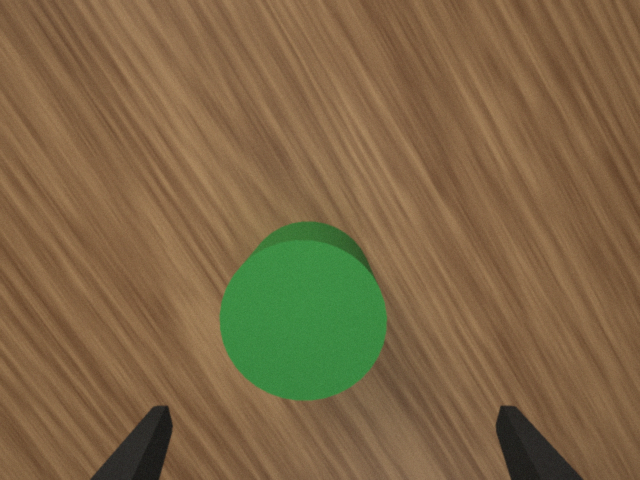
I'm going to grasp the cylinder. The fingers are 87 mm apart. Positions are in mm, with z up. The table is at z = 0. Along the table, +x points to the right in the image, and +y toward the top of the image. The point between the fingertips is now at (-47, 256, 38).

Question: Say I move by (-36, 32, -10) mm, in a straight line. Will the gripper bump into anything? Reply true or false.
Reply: true

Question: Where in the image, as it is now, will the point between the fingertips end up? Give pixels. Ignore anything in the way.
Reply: (205, 286)

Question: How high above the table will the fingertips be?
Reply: 28 mm

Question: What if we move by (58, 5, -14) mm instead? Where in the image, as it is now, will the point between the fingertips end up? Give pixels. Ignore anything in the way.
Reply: (531, 373)

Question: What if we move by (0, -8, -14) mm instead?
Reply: (332, 416)

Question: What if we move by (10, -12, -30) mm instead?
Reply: (361, 401)

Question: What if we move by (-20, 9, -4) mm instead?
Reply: (260, 375)
